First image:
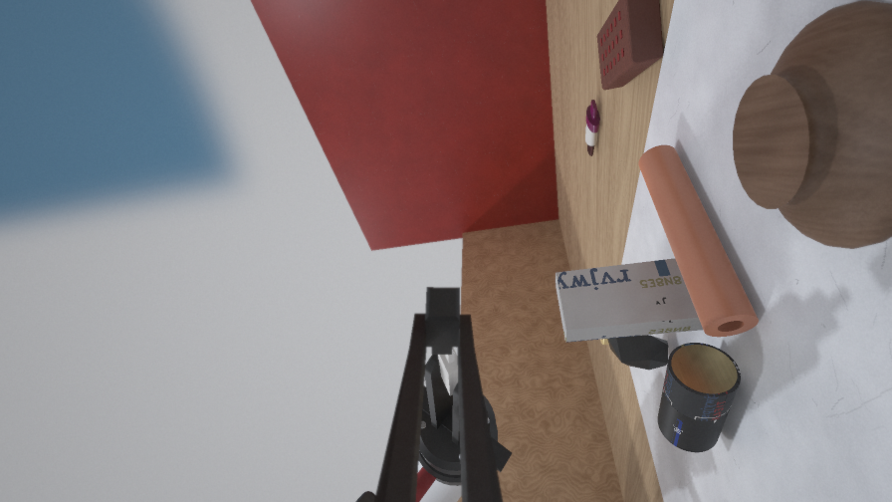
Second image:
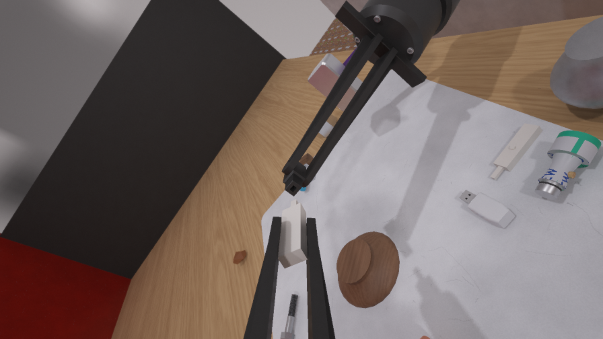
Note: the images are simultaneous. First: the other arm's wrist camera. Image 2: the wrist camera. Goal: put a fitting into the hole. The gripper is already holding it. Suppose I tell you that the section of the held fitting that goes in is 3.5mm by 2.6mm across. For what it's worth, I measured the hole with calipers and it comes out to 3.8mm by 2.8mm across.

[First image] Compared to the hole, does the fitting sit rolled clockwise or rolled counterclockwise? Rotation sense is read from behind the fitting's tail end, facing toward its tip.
clockwise
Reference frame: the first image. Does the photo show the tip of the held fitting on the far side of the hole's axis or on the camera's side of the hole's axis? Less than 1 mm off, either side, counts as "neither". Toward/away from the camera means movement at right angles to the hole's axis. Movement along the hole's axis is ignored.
far side
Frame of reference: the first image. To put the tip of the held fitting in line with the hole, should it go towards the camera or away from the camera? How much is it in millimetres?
towards, 1.7 mm
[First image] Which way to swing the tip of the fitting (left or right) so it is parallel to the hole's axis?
right
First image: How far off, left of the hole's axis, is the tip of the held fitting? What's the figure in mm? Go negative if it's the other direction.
-2.9
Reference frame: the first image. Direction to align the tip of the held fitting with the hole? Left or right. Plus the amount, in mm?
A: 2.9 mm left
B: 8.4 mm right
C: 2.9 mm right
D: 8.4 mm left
A
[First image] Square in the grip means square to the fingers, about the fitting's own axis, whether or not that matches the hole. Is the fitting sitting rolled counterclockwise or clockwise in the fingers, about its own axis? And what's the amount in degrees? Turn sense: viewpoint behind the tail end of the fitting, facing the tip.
counterclockwise, 29°
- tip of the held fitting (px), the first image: (449, 350)
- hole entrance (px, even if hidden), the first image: (442, 344)
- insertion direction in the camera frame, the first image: [0.03, -0.54, -0.84]
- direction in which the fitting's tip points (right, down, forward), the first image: [-0.02, -0.53, -0.85]
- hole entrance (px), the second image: (293, 188)
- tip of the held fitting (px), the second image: (294, 201)
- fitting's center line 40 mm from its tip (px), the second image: (292, 246)
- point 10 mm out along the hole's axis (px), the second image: (292, 196)
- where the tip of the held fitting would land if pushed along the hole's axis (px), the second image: (295, 193)
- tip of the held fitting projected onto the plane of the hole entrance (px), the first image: (450, 340)
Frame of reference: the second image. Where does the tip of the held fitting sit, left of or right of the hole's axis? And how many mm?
right, 1.6 mm
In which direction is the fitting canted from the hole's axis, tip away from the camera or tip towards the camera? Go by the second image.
towards
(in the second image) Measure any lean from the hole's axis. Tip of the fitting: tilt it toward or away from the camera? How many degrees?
Away, 2°
